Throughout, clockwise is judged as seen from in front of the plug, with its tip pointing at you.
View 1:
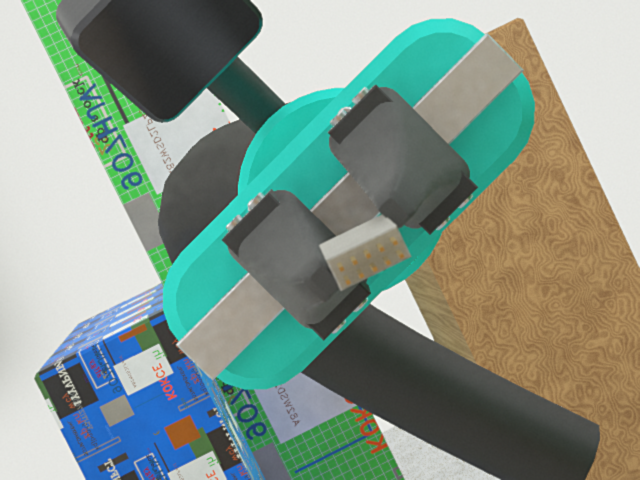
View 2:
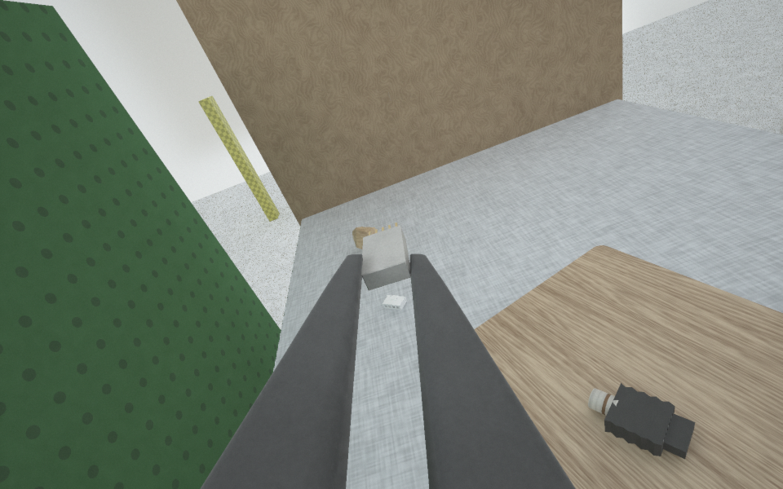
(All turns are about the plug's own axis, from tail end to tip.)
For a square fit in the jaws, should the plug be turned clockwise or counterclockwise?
counterclockwise
